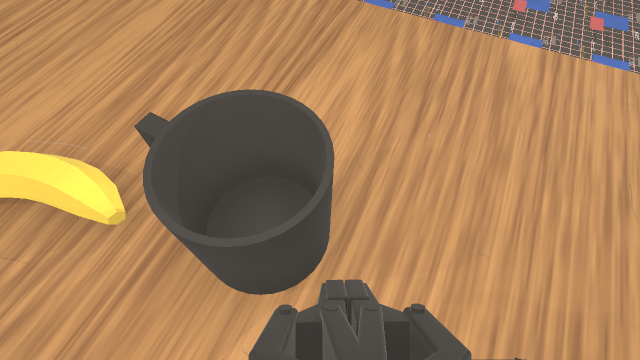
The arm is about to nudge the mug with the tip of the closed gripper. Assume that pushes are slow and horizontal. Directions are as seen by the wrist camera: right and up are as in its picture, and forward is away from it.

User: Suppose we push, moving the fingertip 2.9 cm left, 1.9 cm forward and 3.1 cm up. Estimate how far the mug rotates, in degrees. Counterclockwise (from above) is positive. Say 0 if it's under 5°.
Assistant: 0

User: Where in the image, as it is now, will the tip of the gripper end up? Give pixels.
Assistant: [281, 224]

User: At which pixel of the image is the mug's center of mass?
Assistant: [249, 201]

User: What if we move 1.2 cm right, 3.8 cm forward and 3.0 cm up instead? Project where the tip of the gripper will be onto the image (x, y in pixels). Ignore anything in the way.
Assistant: [360, 221]

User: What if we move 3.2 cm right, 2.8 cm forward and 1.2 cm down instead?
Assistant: [403, 306]

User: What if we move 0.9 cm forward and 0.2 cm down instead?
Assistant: [342, 301]

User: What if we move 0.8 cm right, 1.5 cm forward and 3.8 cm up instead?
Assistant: [358, 210]
